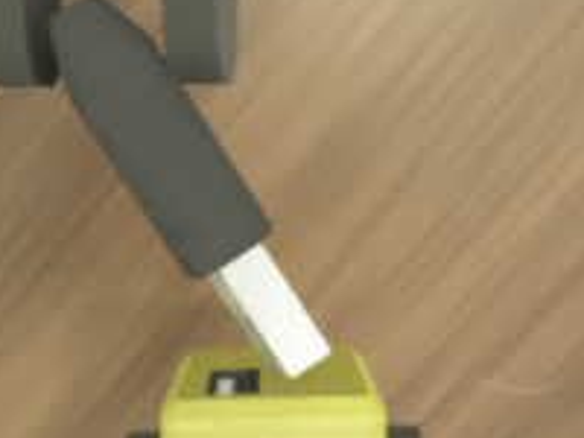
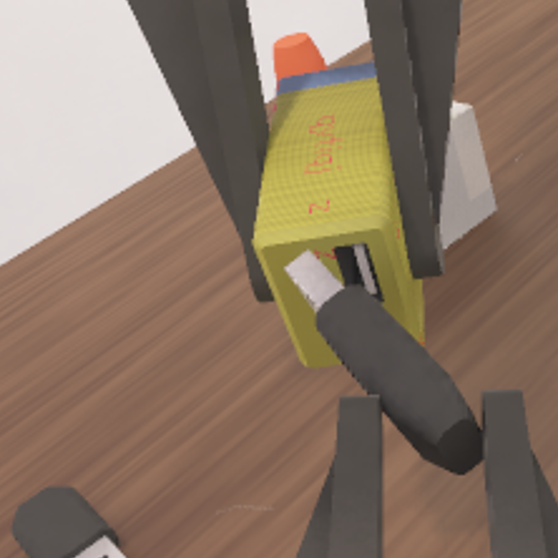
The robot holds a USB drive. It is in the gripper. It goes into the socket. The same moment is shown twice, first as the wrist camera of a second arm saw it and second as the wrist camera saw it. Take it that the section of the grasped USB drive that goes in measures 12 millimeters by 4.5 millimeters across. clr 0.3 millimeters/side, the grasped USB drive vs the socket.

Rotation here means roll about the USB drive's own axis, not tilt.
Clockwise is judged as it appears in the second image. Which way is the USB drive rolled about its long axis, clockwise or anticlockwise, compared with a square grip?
Anticlockwise

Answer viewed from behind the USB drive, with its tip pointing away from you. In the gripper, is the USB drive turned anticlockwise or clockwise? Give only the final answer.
Anticlockwise

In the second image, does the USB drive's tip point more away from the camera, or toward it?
Away
